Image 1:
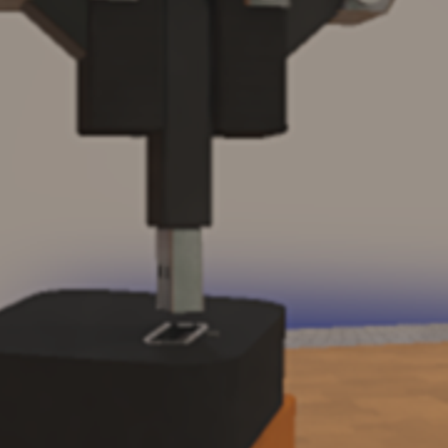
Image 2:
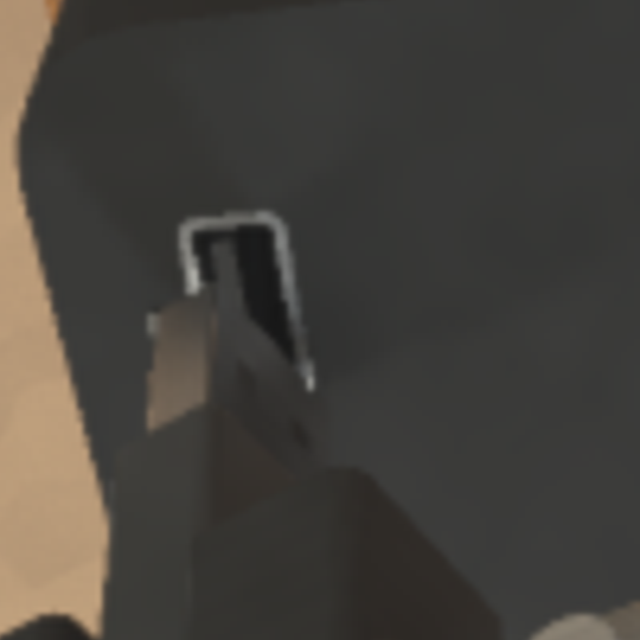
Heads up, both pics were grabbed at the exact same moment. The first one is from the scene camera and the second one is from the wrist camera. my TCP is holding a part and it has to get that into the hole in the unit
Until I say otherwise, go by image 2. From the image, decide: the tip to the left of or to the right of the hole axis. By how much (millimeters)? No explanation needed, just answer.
0.4 mm right
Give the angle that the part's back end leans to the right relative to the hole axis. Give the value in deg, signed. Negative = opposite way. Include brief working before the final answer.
Tip at [245, 360]
10 mm back along its center line: [240, 474]
If it were straight, that would be at [226, 460]
The difference has a component of 15.8 px to the right
At about 17.51 px/mm, that's 15.8 / 17.51 = 0.9 mm
Its back end leans asin(0.9 / 10) = 5° that way, so its tip points to the left
Final answer: 5
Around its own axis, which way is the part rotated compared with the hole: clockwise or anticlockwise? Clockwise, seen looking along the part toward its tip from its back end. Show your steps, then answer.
Across its tip, its midline runs from [215, 376] to [276, 343]
Matched to the hole, that would run from [208, 364] to [282, 355]
So it's rolled about 26° anticlockwise
Final answer: anticlockwise
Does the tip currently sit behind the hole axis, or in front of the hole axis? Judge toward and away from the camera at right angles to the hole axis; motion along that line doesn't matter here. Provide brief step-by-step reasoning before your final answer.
Image 2: tip at [245, 360], hole at [247, 316]
Image 1: tip at [178, 310], hole at [176, 333]
Let g be the gap along the axis, d the offset away from image 2's camera, and s the offset to the right in image 2
s ≈ 0.4 mm
In image 2 it looks 2.6 mm out along the axis: 0.55 g + 0.83 d = 2.6
In image 1 it looks 3.3 mm out along the axis: 0.98 g + 0.17 d + 0.11 s = 3.3
Solving: g = 3.1 mm, d = 1.1 mm
Final answer: behind
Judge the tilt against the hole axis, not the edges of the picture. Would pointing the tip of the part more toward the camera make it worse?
Yes
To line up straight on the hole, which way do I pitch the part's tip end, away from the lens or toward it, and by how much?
Away from the lens, 5°
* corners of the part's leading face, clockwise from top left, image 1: [155, 308], [185, 307], [202, 313], [171, 313]
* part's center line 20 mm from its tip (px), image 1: [178, 172]
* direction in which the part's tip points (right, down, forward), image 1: [0.00, 1.00, -0.01]
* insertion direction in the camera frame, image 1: [-0.03, 0.99, 0.11]
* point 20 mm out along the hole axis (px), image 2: [208, 520]
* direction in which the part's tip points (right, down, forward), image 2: [0.05, -0.77, 0.64]
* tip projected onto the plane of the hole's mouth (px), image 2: [251, 331]
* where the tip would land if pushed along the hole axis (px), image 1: [178, 331]
